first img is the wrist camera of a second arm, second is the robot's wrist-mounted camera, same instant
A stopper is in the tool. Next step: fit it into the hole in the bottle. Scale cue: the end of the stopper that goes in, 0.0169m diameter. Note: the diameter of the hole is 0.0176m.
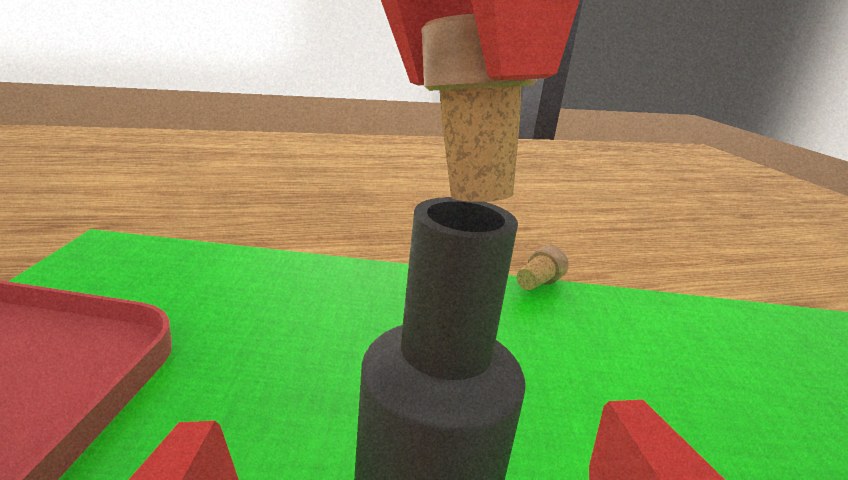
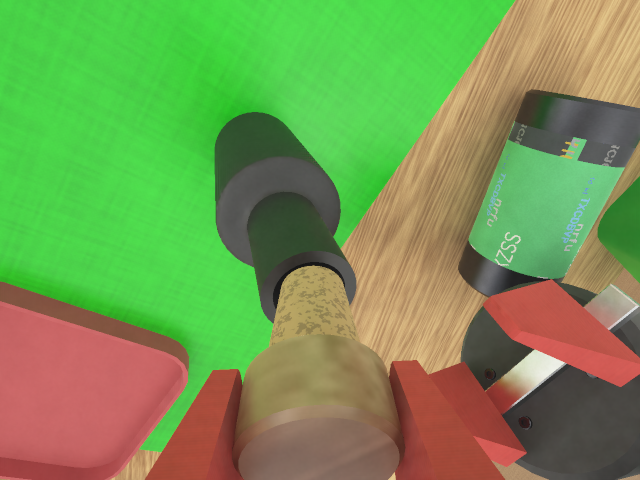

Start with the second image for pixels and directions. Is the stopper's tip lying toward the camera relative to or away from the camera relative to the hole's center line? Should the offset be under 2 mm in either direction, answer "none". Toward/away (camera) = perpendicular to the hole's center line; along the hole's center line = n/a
toward
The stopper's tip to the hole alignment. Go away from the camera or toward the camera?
away
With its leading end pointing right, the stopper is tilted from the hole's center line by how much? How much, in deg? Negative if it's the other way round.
12
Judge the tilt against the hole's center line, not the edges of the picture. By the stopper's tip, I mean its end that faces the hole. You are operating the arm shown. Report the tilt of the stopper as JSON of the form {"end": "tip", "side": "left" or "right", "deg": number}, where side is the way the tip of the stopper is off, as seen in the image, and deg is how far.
{"end": "tip", "side": "right", "deg": 12}
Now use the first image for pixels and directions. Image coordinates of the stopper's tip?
[481, 195]
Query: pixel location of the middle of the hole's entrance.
[465, 215]
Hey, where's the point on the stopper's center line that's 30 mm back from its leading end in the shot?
[479, 54]
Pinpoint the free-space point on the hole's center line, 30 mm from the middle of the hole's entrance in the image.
[486, 77]
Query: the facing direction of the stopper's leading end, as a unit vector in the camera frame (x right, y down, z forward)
[0.05, 0.96, 0.27]
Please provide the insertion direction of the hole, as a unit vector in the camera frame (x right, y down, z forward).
[-0.10, 0.91, 0.41]
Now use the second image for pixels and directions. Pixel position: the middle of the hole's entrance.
[309, 293]
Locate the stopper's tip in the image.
[312, 291]
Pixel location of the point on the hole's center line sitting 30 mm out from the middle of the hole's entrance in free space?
[350, 400]
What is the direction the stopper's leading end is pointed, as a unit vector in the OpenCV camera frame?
[-0.04, -0.52, 0.85]
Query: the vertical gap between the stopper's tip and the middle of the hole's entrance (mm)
4.4 mm
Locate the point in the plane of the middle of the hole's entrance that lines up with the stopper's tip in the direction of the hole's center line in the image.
[308, 280]
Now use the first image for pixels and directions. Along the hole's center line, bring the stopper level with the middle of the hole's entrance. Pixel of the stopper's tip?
[479, 213]
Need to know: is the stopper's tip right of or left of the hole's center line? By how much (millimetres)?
right, 2.8 mm
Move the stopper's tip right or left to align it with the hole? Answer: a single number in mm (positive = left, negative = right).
2.8
